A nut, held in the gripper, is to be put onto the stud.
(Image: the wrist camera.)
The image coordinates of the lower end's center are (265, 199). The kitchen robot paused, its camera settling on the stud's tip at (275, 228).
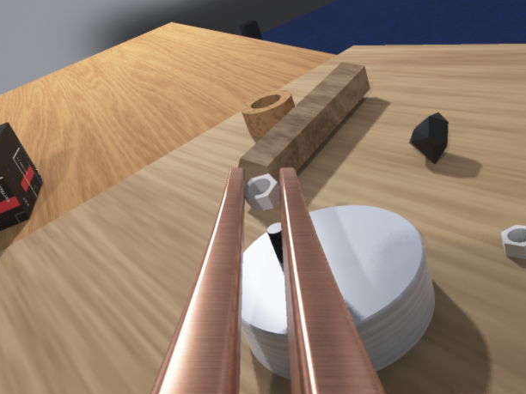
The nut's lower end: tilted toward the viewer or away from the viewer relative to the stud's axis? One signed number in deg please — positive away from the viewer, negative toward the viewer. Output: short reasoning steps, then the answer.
Lower end at (265, 199)
10 mm back along its center line: (252, 174)
If it were straight, that would be at (254, 170)
The difference has a component of 2.9 px toward the viewer
At about 1.47 px/mm, that's 2.9 / 1.47 = 2.0 mm
Its top leans asin(2.0 / 10) = 12° that way, so its lower end points away from the viewer
Final answer: 12
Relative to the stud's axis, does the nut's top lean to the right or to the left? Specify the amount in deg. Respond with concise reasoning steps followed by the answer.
Lower end at (265, 199)
10 mm back along its center line: (252, 174)
If it were straight, that would be at (254, 170)
The difference has a component of 3.1 px to the left
At about 3.53 px/mm, that's 3.1 / 3.53 = 0.9 mm
Its top leans asin(0.9 / 10) = 5° that way, so its lower end points to the right
Final answer: 5° left
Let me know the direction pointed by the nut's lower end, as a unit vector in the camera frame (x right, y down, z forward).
[0.37, 0.69, 0.62]
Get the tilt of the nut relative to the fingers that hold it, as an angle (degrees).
82
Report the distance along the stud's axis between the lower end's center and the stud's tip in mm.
10.5 mm
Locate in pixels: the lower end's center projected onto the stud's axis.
(264, 199)
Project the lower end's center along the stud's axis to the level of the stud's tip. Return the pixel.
(276, 227)
